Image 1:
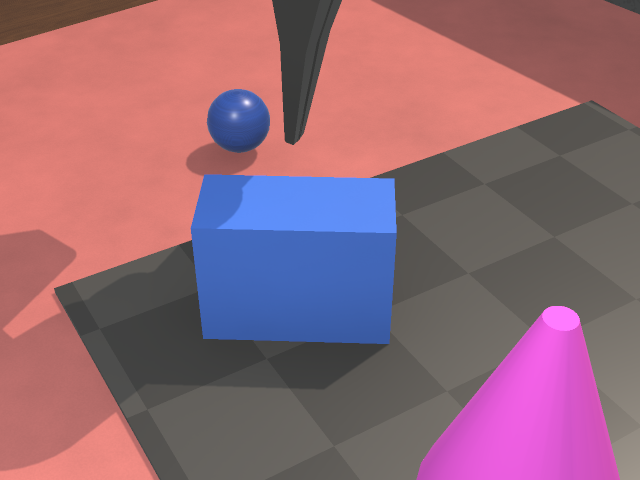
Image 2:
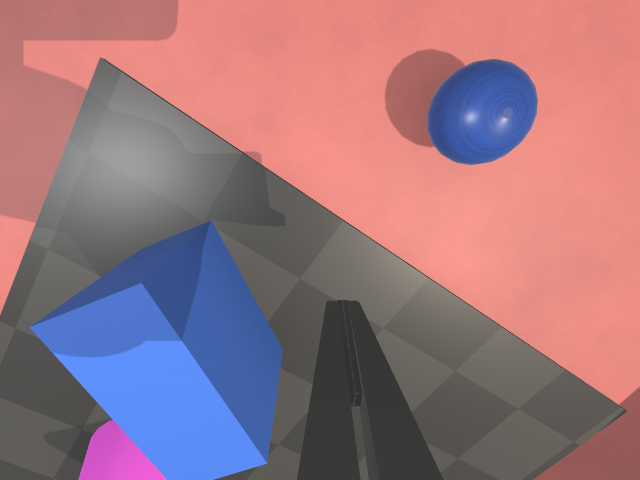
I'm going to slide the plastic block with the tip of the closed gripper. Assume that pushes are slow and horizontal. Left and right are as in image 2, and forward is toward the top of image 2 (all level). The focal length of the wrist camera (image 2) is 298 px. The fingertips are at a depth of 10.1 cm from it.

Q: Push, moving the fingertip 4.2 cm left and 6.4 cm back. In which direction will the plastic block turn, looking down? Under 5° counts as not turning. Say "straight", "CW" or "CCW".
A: CW
